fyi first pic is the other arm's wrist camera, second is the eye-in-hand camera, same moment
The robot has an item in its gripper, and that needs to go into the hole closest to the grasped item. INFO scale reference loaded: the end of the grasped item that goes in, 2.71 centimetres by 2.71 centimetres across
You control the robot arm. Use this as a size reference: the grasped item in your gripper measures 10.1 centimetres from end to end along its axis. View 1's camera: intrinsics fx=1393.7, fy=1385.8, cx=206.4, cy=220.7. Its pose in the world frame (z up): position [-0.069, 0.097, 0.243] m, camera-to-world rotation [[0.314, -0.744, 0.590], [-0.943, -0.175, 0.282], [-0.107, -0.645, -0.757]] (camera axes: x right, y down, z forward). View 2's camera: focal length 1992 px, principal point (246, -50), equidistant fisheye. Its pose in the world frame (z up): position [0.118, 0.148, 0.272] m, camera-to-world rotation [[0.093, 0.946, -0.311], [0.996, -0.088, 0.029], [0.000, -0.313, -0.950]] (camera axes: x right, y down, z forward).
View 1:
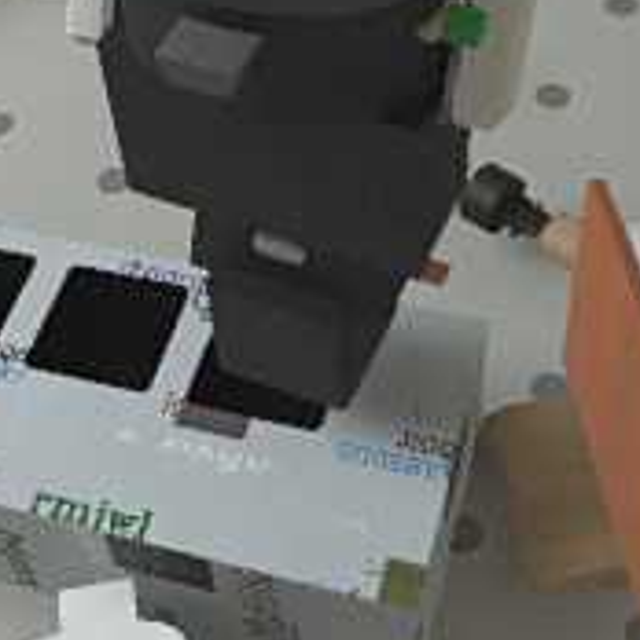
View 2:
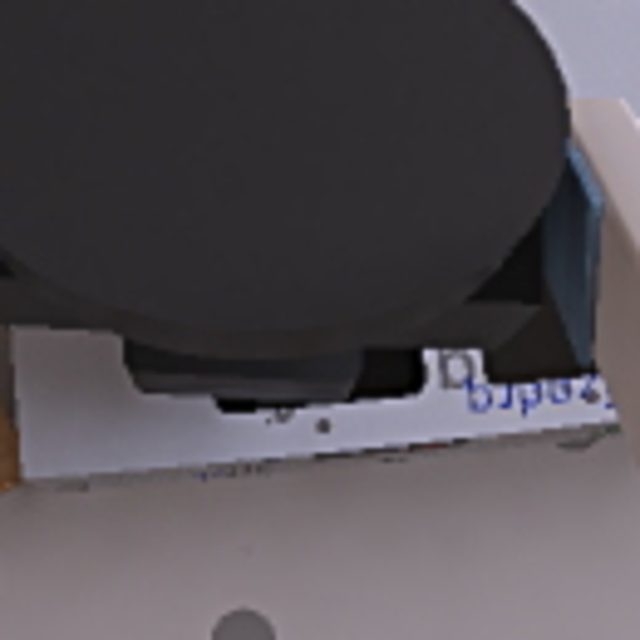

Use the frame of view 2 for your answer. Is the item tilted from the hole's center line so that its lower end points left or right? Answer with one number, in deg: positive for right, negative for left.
0

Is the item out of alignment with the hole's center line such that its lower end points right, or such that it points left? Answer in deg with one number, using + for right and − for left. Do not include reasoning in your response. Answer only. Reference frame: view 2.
0

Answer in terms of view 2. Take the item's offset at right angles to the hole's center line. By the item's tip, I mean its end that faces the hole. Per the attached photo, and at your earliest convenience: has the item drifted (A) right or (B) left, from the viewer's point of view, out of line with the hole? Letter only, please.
B

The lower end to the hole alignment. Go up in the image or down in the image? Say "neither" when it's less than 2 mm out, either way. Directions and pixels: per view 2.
neither

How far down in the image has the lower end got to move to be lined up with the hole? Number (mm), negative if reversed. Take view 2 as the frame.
-1

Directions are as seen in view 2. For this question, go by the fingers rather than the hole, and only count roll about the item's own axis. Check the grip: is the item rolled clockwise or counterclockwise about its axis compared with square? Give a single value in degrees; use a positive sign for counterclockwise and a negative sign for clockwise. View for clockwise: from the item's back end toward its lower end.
-3

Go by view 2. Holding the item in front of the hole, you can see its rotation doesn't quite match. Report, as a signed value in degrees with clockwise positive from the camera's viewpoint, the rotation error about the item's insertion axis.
+8 degrees

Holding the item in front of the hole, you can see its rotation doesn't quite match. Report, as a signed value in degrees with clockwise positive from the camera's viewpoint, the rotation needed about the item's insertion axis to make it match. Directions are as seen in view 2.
-8 degrees

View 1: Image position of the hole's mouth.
(271, 360)

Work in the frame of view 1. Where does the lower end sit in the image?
(309, 339)

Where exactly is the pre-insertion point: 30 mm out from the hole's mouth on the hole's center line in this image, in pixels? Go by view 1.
(260, 270)

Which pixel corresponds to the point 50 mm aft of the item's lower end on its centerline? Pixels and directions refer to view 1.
(294, 168)

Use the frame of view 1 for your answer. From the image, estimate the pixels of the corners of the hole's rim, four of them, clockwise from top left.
(226, 293), (356, 319), (320, 433), (183, 403)

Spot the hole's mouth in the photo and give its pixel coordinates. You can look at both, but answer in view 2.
(310, 300)

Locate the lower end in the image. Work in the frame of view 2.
(246, 295)

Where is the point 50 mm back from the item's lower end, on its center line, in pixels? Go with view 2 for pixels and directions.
(247, 225)

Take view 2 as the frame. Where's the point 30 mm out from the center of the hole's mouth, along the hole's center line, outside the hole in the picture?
(318, 265)

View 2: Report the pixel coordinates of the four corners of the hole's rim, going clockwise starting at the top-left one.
(195, 207), (404, 187), (428, 395), (214, 416)

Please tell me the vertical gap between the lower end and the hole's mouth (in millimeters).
10 mm

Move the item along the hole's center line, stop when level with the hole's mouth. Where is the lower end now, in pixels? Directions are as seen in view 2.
(246, 306)

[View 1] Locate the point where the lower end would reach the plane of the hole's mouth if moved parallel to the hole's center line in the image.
(311, 369)
